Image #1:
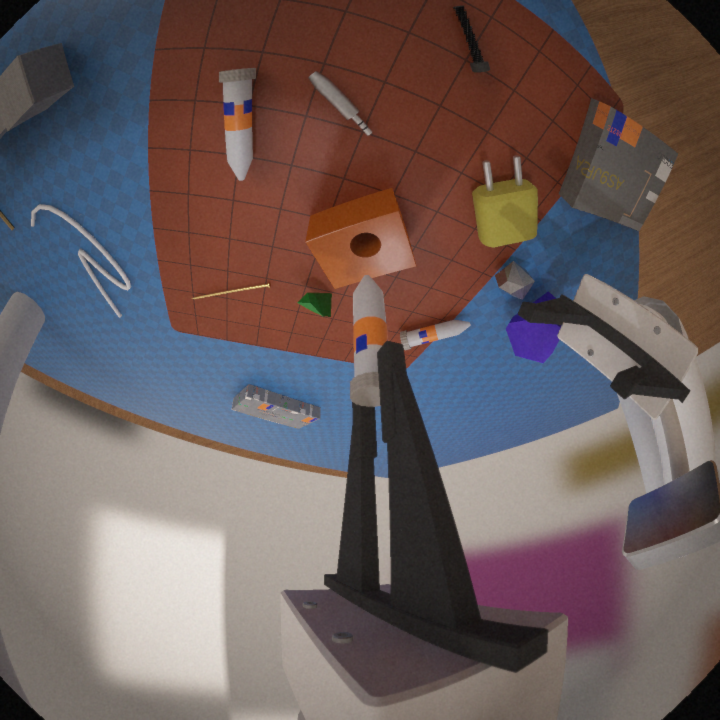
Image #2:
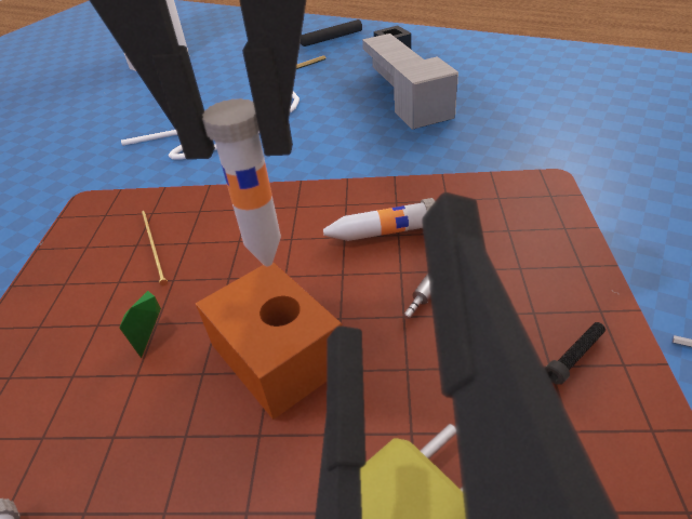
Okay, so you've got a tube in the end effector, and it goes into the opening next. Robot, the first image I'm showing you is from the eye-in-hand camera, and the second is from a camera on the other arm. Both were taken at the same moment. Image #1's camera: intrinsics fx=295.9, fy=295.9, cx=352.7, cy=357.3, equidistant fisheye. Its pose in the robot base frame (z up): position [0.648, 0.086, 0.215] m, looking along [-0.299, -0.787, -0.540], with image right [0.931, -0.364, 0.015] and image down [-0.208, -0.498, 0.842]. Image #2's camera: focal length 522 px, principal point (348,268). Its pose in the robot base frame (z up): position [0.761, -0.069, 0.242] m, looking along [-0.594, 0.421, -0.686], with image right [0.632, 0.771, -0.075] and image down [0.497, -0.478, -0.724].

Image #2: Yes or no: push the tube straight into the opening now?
Yes. It's lined up and straight, so push it straight in.
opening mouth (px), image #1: (365,245)
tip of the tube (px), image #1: (366,277)
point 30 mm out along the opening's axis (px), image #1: (368,281)
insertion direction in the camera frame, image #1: [-0.01, -0.84, 0.54]
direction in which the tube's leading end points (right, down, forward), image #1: [-0.01, -0.84, 0.54]
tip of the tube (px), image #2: (268,263)
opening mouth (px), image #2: (279,310)
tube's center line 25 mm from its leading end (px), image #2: (255,211)
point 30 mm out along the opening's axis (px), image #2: (267,258)
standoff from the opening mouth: 27 mm
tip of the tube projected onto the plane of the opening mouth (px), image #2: (279,309)
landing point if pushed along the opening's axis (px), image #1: (364,245)
